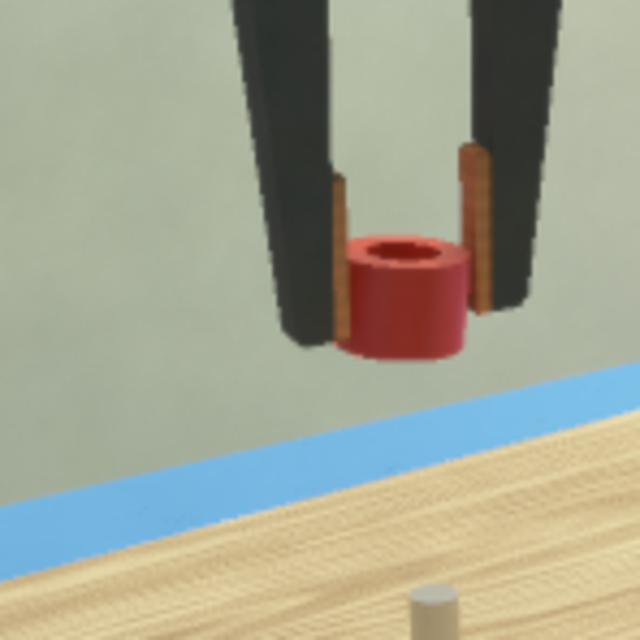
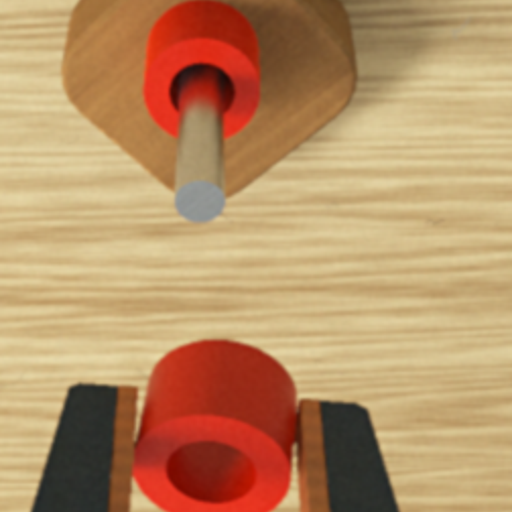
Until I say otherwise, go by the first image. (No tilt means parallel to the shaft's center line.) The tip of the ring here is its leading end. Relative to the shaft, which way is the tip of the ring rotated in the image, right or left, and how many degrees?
Left, 5 degrees

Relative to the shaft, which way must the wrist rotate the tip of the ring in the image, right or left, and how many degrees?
Right, 5 degrees

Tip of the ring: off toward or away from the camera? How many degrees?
Toward, 3°

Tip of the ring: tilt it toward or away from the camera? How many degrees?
Away, 3°

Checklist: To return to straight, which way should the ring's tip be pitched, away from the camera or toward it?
The tip should be pitched 3° away from the camera.

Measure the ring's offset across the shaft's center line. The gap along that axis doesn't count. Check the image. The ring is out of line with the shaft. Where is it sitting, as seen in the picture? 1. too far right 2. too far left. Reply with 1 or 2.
2
